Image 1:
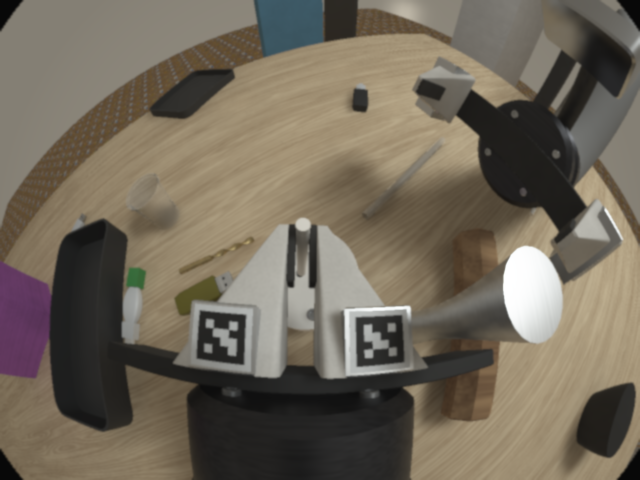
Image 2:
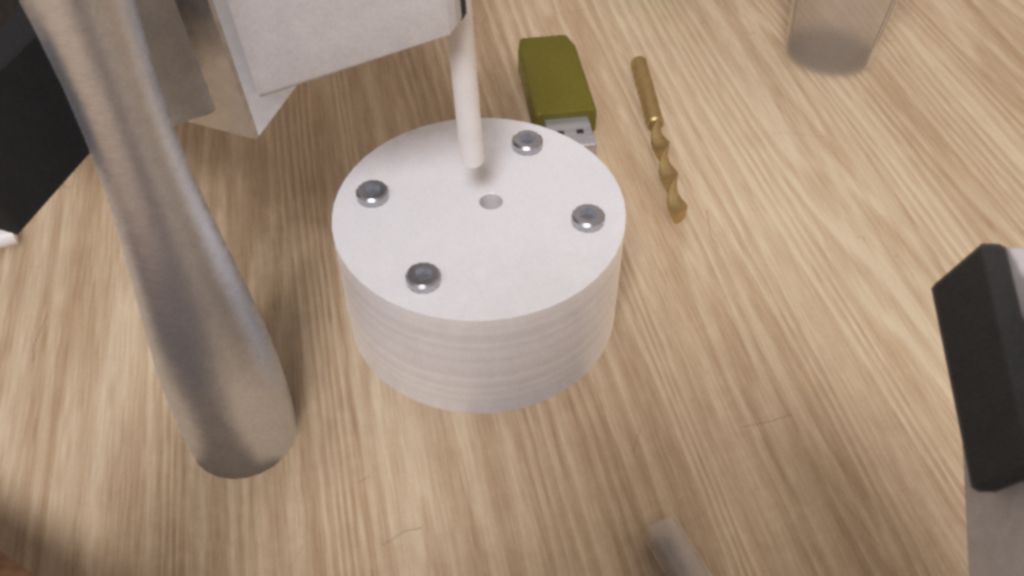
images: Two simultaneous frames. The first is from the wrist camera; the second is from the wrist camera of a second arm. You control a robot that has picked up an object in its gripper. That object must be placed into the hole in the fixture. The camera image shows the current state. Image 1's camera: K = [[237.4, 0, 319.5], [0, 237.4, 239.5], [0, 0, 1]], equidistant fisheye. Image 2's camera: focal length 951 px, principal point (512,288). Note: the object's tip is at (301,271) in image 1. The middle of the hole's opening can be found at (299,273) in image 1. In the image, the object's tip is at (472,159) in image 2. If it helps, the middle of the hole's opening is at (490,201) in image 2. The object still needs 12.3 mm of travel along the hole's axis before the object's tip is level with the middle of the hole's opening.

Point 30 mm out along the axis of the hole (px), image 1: (293,254)
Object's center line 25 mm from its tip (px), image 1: (302,254)
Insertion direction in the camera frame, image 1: [0.02, 0.41, 0.91]
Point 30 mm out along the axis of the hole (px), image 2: (488,82)
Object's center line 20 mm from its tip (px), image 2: (464,82)
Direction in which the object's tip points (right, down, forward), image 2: [0.03, 0.60, 0.80]
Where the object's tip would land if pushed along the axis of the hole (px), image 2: (474,204)
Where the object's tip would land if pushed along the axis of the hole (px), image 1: (303,277)
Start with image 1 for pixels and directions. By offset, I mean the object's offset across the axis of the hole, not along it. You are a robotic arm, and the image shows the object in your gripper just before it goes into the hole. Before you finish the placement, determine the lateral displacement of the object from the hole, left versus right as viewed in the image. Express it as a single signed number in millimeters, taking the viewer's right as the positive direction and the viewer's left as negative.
+1.2 mm
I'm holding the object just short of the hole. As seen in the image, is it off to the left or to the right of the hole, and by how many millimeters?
To the right, 1.2 mm
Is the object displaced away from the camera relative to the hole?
No
